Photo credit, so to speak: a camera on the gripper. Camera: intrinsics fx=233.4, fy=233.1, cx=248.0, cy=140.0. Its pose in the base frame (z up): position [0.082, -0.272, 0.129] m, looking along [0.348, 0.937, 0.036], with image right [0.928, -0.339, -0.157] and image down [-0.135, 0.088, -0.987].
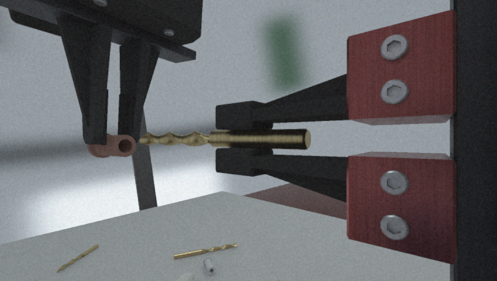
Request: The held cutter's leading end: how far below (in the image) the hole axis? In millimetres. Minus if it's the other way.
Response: -4.0
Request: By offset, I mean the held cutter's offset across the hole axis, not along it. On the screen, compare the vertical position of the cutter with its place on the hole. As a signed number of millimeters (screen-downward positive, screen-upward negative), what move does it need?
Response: +4.0 mm
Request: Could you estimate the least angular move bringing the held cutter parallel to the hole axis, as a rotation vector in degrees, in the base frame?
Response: [-1, 0, -1]
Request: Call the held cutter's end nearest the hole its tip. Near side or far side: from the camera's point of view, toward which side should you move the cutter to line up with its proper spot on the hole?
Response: Near side
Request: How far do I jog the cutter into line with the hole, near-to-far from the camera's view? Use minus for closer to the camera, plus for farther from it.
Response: -3.6 mm
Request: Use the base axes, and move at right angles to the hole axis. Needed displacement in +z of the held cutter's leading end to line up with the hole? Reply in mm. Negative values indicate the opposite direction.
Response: -3.6
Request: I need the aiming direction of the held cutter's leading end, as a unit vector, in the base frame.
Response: [-0.57, 0.80, 0.16]
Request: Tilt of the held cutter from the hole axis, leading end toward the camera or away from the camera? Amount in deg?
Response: 1° toward
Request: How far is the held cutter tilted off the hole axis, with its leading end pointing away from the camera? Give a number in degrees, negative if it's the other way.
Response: -1
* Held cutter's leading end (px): (144, 138)
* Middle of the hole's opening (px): (125, 145)
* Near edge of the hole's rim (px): (118, 146)
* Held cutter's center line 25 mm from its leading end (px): (177, 138)
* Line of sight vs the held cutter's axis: 32°
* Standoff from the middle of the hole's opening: 10.9 mm
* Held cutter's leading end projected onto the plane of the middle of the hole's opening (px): (132, 138)
